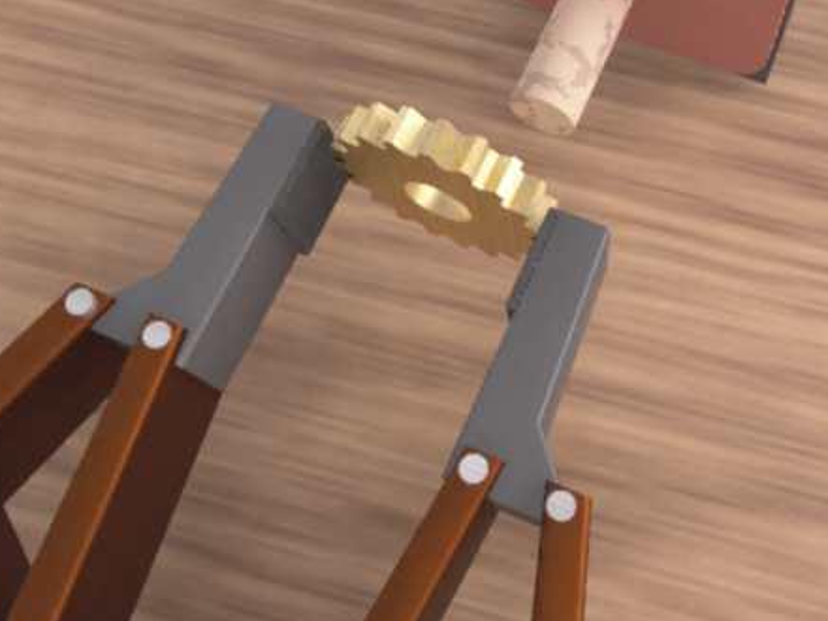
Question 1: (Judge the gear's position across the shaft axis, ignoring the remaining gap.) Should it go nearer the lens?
Yes

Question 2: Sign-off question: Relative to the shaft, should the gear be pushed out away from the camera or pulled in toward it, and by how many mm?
In toward the camera, 3 mm

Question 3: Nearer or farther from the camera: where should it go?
nearer

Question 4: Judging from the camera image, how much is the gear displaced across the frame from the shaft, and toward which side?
11 mm toward the left
